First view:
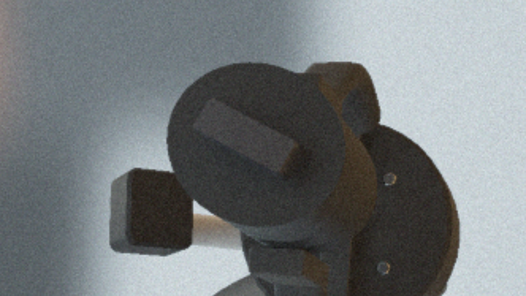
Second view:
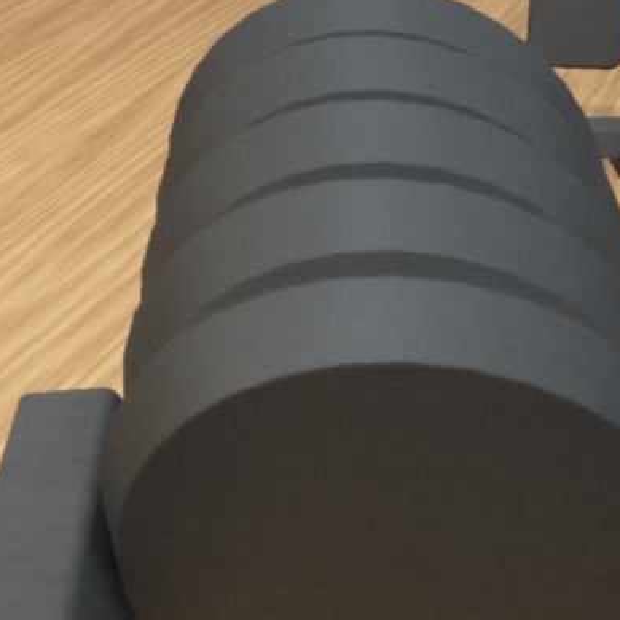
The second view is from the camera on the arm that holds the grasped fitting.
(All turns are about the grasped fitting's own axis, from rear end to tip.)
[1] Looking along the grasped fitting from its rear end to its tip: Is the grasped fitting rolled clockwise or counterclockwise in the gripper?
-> counterclockwise
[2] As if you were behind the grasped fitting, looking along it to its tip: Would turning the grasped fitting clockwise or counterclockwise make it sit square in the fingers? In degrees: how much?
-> 26° clockwise
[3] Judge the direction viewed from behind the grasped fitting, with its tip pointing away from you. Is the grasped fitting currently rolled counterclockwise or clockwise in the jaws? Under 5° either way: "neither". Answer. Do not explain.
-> counterclockwise
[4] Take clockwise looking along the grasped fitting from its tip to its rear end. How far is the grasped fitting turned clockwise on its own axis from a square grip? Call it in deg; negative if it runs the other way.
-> 26
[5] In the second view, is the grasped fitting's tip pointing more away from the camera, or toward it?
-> away
